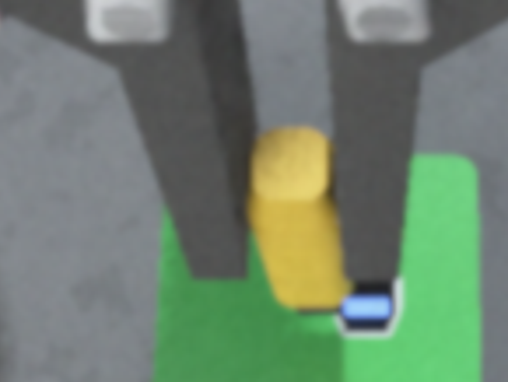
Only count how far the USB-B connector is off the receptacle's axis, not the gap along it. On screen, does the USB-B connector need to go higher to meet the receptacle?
No
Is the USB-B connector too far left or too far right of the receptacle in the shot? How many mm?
Left, 7 mm
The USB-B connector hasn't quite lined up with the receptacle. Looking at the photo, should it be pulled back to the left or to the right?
It should be pulled back to the right.
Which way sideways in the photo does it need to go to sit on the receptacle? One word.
right
